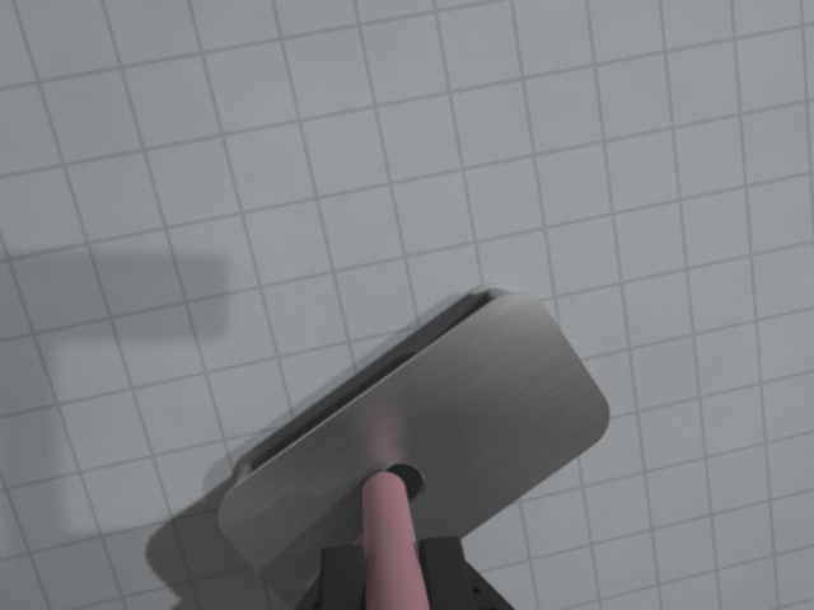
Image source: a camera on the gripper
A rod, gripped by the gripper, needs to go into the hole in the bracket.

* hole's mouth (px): x=400, y=486
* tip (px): x=383, y=492
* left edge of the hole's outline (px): x=377, y=490
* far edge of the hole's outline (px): x=403, y=507
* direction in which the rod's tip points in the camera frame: [-0.09, -0.15, 0.98]
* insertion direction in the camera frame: [-0.09, -0.15, 0.98]
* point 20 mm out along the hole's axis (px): x=408, y=529
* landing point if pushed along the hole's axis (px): x=383, y=488
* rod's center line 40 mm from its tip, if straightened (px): x=396, y=603
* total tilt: 0 degrees
